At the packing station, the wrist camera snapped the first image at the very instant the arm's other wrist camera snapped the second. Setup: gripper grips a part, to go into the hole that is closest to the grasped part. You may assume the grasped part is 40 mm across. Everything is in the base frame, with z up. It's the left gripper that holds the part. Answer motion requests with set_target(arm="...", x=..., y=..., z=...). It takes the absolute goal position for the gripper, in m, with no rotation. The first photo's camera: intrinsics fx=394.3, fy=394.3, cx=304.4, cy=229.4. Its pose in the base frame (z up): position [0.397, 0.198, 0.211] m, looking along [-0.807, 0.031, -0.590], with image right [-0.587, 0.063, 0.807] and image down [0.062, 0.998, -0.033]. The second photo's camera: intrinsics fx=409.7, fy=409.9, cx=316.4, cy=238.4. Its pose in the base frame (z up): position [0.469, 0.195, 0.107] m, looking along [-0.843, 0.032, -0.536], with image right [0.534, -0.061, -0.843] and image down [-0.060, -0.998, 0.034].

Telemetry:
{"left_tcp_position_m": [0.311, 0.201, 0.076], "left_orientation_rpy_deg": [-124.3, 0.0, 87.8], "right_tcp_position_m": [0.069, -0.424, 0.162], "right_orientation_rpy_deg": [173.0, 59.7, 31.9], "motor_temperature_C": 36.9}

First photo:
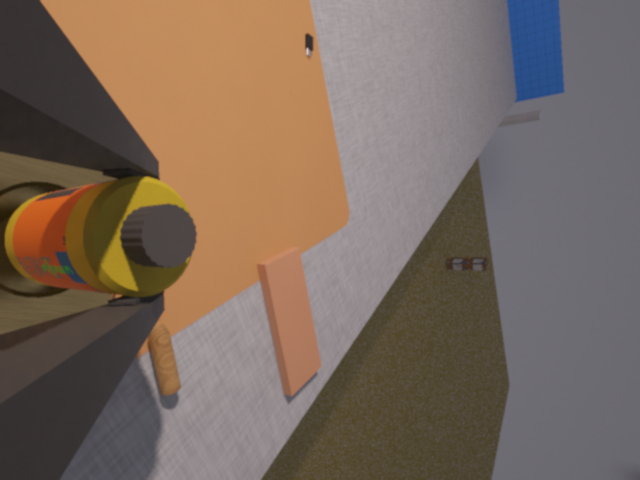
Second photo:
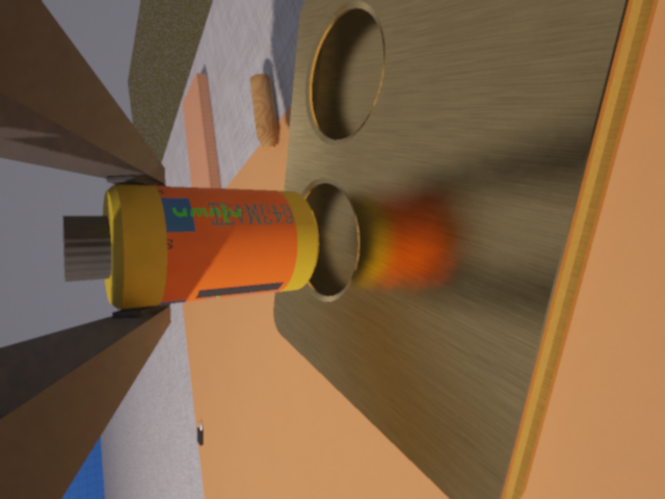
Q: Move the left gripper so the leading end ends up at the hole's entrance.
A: set_target(arm="left", x=0.312, y=0.201, z=0.064)
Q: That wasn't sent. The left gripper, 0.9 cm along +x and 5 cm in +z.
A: set_target(arm="left", x=0.320, y=0.201, z=0.126)
